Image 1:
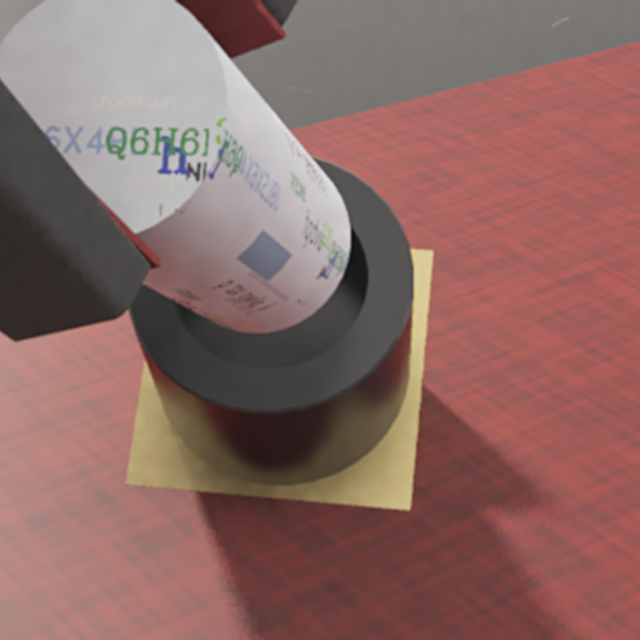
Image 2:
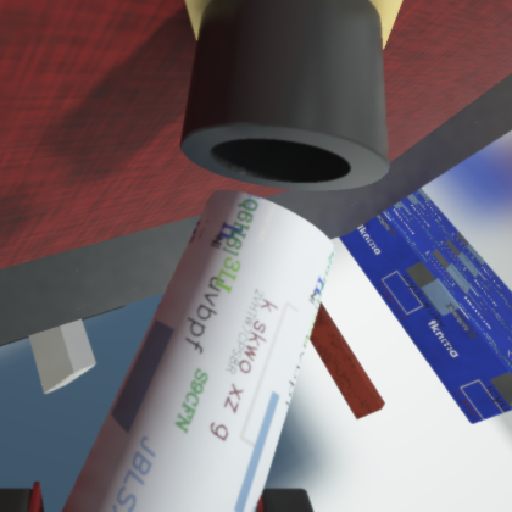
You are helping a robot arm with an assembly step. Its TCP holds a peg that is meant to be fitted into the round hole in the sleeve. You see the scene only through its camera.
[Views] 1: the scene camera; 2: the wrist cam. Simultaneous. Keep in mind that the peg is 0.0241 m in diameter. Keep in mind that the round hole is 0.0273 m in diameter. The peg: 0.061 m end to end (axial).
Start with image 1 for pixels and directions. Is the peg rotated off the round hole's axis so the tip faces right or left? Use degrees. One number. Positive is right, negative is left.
12
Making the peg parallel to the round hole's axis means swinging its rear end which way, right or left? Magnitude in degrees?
right, 12°
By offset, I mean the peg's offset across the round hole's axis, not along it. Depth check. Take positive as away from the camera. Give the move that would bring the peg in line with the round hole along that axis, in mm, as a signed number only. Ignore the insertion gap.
+1
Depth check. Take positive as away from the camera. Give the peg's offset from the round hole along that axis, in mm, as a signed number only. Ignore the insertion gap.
-1
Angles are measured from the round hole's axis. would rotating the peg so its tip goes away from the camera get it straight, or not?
no
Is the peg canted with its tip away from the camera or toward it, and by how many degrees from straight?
Tip away from the camera, 14°
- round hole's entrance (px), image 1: (269, 277)
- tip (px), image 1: (259, 241)
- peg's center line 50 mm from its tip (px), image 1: (136, 141)
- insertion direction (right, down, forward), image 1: [0.04, 0.35, 0.94]
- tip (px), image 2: (268, 224)
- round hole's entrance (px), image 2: (276, 163)
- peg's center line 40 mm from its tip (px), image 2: (173, 468)
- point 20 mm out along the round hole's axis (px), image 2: (270, 268)
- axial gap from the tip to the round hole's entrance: 12 mm
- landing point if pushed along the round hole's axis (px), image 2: (272, 161)
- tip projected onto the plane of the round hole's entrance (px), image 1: (265, 282)
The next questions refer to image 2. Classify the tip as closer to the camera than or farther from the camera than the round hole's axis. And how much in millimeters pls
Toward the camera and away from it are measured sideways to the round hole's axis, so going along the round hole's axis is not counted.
0 mm
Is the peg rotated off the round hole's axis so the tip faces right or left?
right
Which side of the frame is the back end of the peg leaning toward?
Left
